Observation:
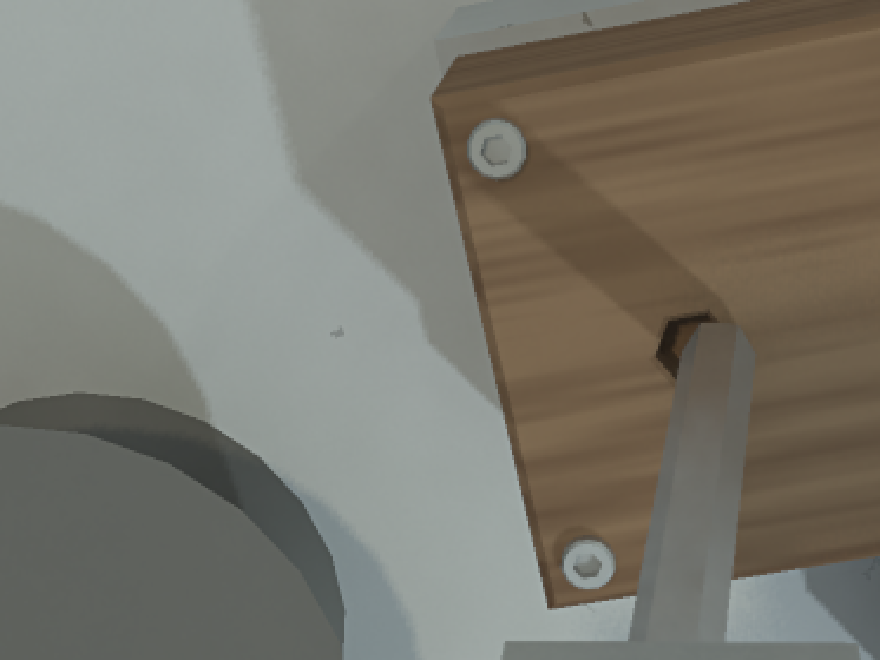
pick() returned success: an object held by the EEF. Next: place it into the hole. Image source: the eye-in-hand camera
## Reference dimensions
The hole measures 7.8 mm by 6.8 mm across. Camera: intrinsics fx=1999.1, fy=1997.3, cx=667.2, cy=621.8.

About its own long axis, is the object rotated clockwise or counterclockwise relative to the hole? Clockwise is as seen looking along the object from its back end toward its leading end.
Clockwise

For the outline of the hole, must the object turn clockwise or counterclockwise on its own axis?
Counterclockwise

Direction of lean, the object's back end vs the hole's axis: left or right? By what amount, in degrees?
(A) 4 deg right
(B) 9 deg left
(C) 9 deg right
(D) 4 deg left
D

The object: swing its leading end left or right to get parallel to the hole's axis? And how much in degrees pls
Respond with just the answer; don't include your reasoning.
Left, 4 deg

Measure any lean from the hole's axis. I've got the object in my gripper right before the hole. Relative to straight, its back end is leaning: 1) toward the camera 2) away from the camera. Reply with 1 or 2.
2
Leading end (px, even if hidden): [719, 351]
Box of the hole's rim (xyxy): [656, 316, 730, 385]
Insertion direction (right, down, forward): [0.01, -0.42, 0.91]
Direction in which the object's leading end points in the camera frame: [0.08, -0.51, 0.85]
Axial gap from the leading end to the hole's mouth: 1.6 mm
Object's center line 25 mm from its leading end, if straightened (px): [722, 437]
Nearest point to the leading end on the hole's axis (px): [693, 355]
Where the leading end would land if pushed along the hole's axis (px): [718, 346]
